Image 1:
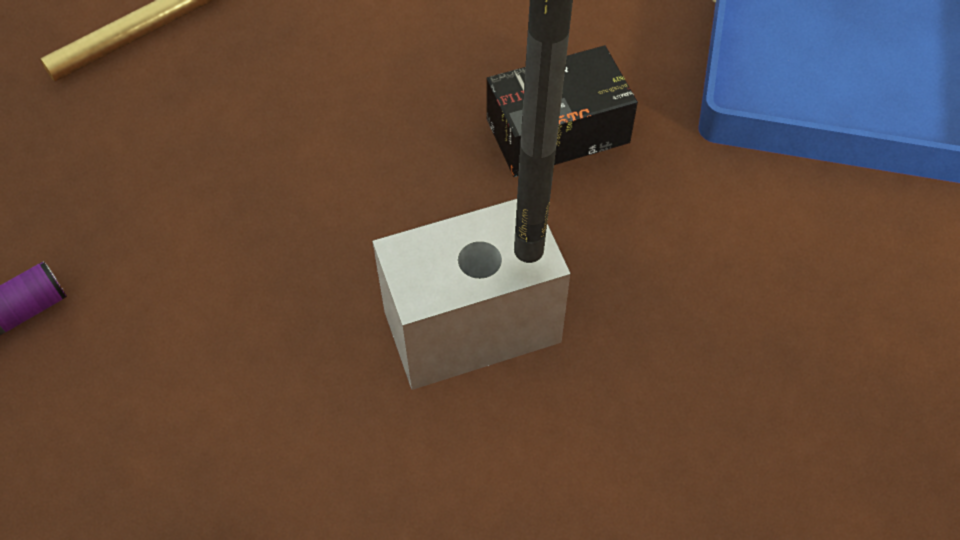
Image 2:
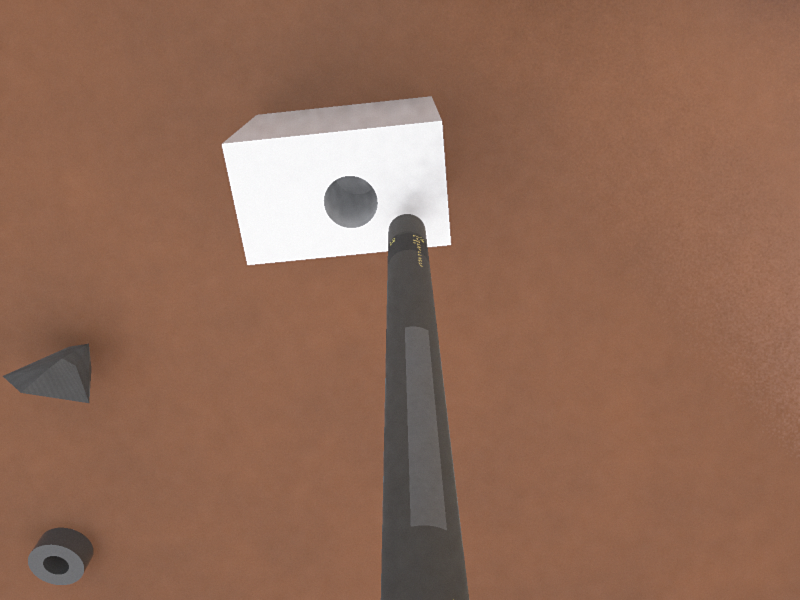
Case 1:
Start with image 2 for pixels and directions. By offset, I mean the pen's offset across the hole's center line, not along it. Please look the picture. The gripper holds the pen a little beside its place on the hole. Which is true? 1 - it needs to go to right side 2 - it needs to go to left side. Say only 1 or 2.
2
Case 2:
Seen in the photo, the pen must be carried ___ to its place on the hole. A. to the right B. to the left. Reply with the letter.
B
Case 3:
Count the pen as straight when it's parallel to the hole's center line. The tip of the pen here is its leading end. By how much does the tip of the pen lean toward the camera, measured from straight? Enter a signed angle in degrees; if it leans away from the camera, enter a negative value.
3°
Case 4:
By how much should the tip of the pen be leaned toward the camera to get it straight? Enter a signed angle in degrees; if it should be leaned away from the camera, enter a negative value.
-3°
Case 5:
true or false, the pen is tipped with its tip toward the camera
true
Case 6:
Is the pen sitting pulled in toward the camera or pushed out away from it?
Pushed out away from the camera, 3.9 mm.
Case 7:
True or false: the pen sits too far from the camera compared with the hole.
True
